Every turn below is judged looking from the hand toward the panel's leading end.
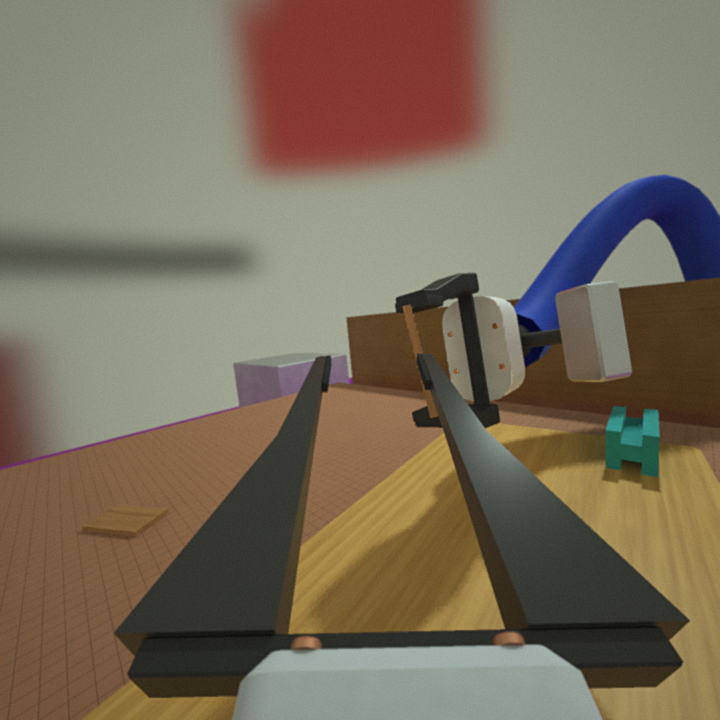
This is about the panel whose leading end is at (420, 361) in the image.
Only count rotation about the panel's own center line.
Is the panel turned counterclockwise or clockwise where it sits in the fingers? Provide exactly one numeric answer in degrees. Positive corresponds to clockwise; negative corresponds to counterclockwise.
5
